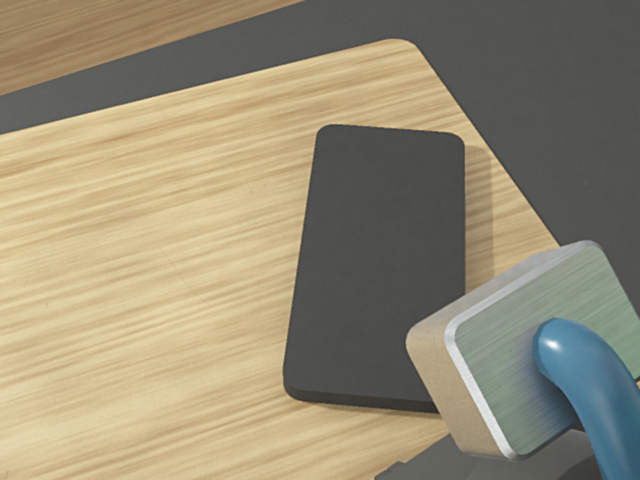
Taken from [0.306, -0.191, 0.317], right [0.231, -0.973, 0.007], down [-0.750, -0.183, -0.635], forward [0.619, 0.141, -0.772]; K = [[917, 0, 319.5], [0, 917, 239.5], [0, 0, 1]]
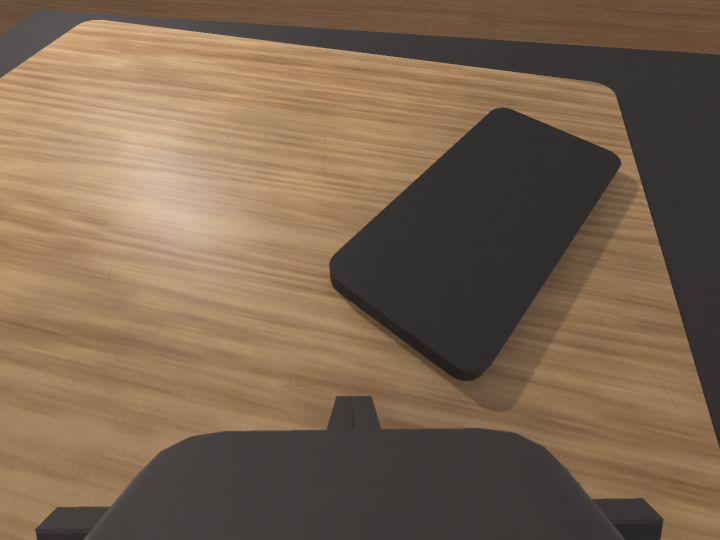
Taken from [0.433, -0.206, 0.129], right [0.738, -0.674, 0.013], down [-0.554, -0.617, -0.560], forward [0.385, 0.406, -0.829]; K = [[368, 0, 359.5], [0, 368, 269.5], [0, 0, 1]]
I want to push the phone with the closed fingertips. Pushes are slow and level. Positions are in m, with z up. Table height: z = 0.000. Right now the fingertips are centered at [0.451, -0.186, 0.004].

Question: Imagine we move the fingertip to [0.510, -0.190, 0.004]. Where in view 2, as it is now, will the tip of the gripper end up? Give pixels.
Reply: [477, 313]

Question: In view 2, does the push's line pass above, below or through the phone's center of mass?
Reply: Below it

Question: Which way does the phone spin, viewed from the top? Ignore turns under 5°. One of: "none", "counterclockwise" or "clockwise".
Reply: counterclockwise

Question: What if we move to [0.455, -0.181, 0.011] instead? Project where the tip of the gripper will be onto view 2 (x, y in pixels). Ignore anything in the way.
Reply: [354, 390]

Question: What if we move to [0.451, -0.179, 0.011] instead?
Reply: [339, 392]

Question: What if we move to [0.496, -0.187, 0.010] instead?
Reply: [450, 323]
